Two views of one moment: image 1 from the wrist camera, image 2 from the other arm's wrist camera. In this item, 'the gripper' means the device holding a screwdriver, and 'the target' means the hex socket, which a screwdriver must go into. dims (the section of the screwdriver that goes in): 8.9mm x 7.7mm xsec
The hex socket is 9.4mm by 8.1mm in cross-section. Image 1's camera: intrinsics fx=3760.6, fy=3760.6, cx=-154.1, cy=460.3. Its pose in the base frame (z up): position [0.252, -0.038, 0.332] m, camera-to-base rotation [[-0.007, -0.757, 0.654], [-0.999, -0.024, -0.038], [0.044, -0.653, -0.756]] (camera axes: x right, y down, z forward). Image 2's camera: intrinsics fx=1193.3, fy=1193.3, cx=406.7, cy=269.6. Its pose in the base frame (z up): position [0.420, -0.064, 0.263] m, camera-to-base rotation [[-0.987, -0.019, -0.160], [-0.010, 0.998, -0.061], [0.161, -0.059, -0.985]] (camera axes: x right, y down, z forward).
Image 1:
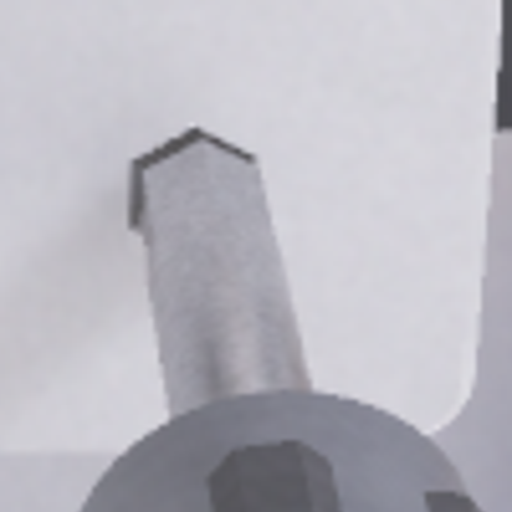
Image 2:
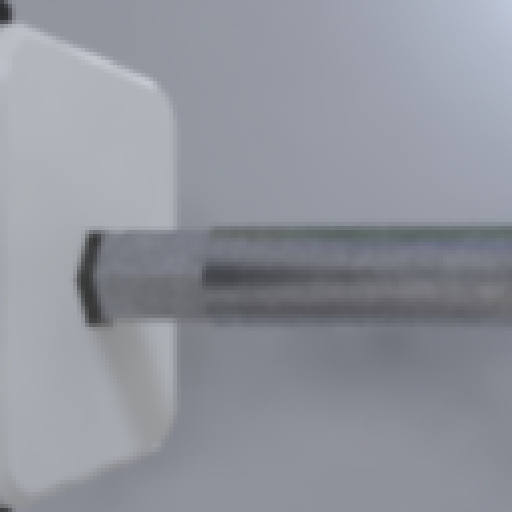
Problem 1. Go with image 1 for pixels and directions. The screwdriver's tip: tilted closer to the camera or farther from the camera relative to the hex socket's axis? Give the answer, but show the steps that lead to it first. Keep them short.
If it were straight, the screwdriver would be seen about 28° from end-on
It's seen about 30° from end-on
Its rear end leans 30 - 28 = 2° farther from the camera, so its tip points closer to the camera
Answer: closer

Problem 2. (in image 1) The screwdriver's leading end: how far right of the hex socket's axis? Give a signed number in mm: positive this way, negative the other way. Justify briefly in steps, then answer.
Tip at (199, 194), hex socket at (192, 193)
Gap along the axis ≈ 0.7 mm
Pushed straight in, it lands at (198, 189)
Its miss has a component of 6.1 px right
Scale that way ≈ 15.01 px/mm
Offset = 6.1 / 15.01 = 0.4 mm
Answer: 0.4

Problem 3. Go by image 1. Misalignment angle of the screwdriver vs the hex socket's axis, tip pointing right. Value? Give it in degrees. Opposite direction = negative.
1

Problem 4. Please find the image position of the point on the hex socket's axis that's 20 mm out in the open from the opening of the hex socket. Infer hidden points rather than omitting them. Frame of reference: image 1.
(224, 339)

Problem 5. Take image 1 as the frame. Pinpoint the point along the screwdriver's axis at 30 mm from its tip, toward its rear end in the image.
(248, 440)

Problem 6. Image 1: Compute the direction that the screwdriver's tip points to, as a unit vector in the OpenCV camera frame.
[-0.02, -0.55, 0.83]

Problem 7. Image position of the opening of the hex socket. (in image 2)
(99, 279)

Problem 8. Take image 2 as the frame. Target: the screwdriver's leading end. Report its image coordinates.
(106, 275)

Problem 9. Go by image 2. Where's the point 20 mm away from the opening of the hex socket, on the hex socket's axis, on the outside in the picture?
(320, 279)

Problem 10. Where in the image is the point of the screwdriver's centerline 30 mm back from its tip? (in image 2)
(445, 275)

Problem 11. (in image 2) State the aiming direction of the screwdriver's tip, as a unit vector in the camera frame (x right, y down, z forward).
[-0.99, 0.00, 0.11]

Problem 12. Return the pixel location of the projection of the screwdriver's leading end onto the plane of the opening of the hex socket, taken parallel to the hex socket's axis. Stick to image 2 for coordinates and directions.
(98, 275)
